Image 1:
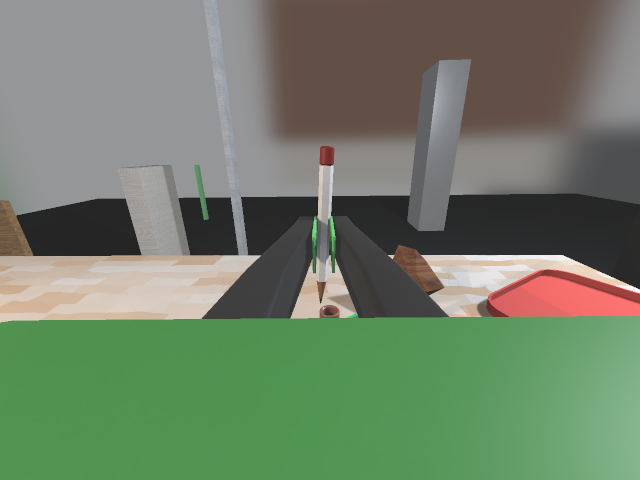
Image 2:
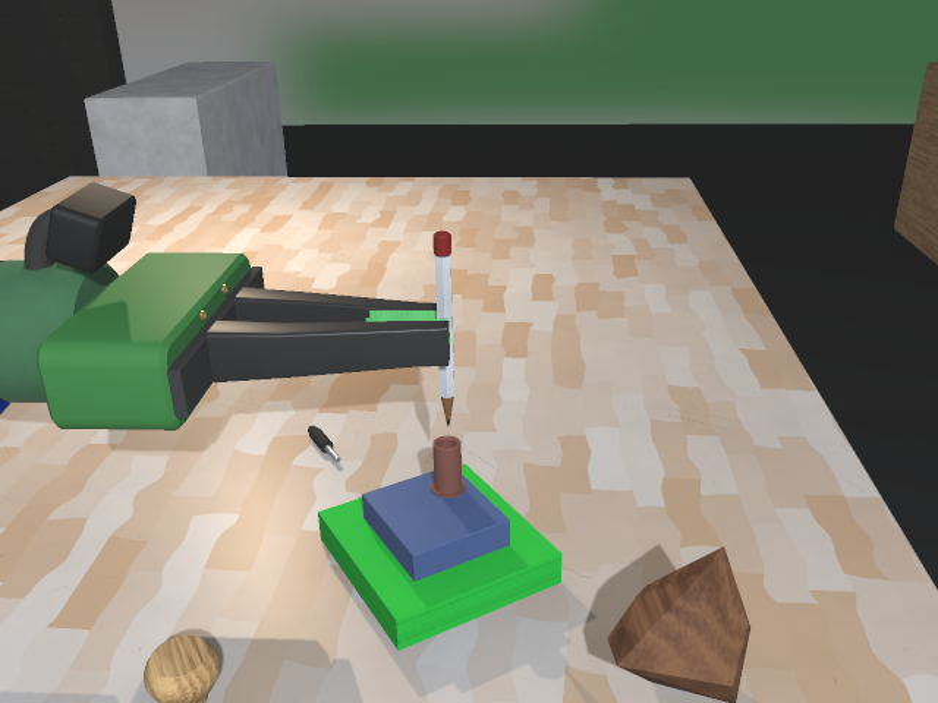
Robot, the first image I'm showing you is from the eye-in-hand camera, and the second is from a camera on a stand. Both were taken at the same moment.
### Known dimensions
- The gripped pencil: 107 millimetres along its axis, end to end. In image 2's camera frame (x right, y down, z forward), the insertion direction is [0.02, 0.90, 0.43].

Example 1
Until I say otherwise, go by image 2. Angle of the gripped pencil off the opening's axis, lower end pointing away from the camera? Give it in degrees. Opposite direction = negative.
3

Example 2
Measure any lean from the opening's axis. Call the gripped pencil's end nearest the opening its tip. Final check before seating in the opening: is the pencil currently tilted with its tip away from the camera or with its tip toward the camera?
It is tilted with its tip 3° away from the camera.

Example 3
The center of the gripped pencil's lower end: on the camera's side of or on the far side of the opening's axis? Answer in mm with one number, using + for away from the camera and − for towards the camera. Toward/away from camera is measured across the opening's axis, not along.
6.4

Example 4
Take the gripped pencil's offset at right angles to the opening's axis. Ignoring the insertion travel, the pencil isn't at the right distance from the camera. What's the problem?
It's too far from the camera.

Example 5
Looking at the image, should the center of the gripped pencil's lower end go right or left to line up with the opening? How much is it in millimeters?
Left, 1.1 mm
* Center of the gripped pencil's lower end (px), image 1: (320, 303)
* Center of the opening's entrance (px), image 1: (329, 310)
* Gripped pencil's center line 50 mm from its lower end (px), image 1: (323, 238)
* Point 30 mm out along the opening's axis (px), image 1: (329, 274)
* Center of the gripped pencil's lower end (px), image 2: (448, 426)
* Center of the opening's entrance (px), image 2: (446, 442)
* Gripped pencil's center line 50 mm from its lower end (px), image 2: (445, 342)
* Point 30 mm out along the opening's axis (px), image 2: (445, 391)
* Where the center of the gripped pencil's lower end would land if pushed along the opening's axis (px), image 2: (448, 436)
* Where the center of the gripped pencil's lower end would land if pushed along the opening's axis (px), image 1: (320, 310)

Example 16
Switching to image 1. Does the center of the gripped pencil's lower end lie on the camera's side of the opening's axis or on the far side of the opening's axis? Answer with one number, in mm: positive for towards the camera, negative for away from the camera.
-0.5
